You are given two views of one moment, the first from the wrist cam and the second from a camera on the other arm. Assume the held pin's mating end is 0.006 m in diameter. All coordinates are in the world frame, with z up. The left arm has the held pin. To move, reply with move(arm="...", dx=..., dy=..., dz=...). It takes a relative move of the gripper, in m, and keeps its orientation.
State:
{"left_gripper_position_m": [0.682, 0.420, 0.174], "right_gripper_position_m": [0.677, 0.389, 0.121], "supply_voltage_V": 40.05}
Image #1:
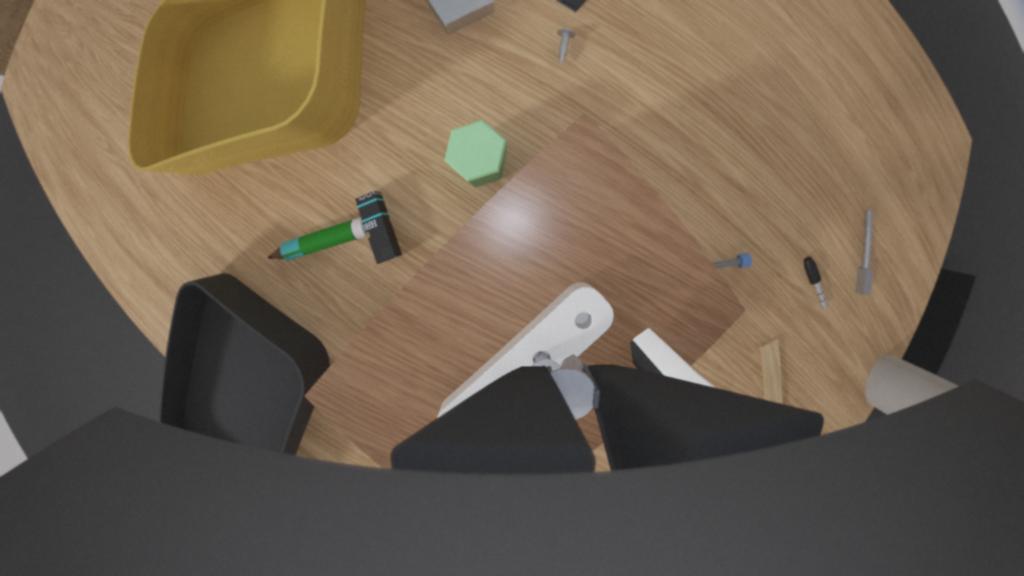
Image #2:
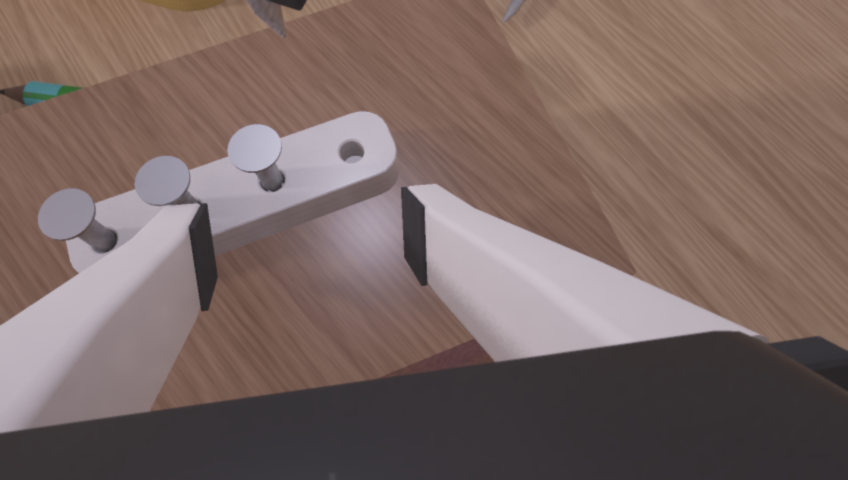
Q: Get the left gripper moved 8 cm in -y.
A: move(arm="left", dx=0.000, dy=-0.080, dz=0.000)
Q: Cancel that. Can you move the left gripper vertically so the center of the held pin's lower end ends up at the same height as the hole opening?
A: move(arm="left", dx=0.000, dy=0.000, dz=-0.042)
